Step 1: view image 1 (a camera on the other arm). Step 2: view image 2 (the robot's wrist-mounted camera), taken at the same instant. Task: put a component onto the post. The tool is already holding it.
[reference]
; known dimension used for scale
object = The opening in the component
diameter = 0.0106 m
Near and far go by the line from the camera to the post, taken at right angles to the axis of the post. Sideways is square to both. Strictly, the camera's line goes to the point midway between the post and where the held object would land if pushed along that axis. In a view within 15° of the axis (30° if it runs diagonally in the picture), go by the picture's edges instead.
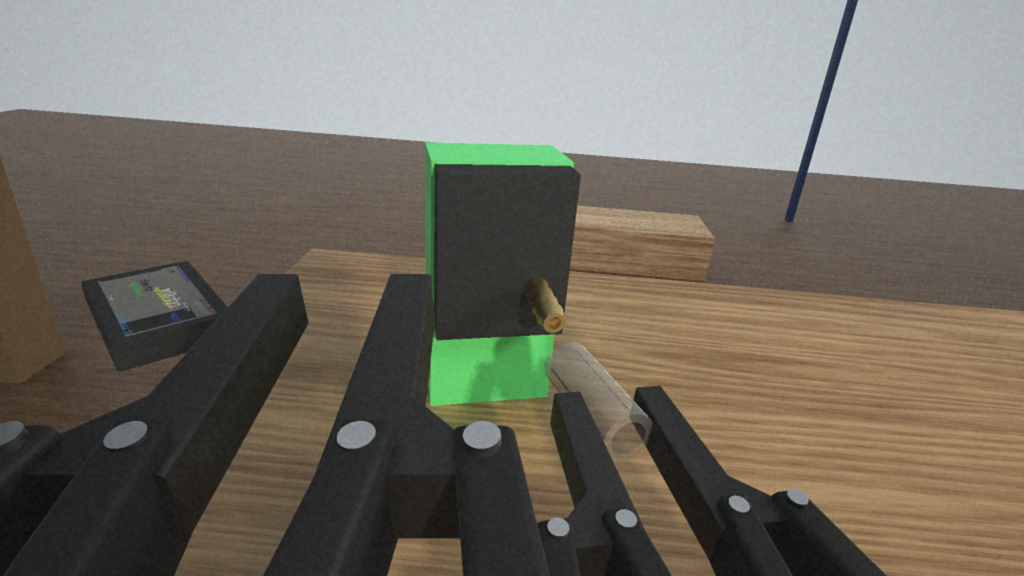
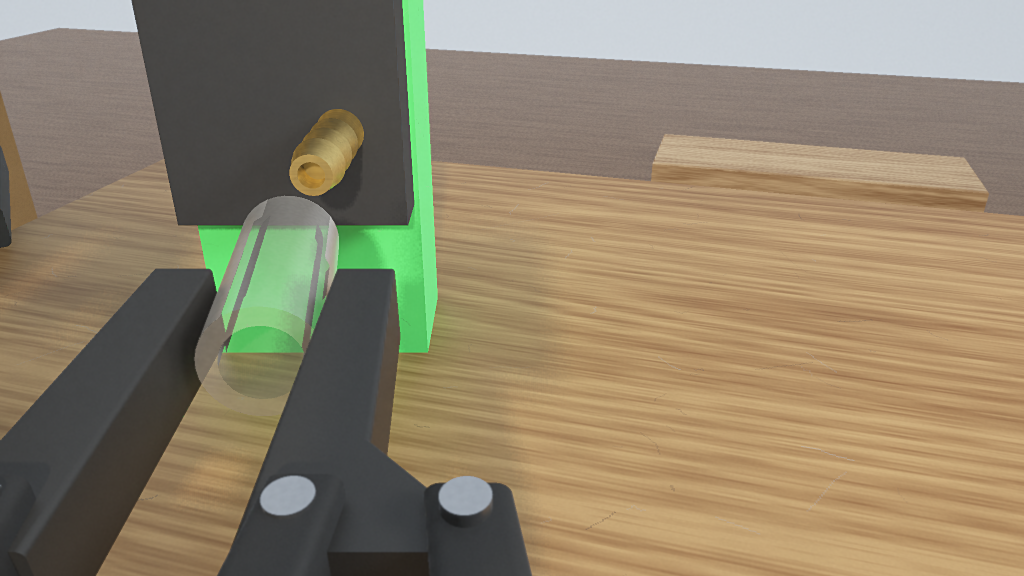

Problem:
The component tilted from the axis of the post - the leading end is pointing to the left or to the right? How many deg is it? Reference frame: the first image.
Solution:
8.1° left

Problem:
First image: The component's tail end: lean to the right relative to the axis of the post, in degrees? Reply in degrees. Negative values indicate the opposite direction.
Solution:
8.1

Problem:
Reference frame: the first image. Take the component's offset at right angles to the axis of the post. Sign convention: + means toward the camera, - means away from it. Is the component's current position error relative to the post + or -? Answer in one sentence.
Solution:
The error is -.

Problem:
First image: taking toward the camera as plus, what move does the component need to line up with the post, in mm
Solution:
+5 mm
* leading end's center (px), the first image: [565, 362]
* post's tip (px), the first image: [554, 323]
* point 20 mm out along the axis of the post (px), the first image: [571, 353]
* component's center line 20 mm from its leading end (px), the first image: [594, 397]
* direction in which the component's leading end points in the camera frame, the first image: [-0.35, -0.41, 0.84]
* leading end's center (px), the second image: [290, 239]
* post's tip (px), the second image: [311, 175]
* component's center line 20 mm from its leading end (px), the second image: [278, 293]
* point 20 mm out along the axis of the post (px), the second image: [283, 217]
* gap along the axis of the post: 17 mm
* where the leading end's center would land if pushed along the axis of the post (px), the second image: [313, 203]
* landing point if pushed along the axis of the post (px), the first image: [552, 336]
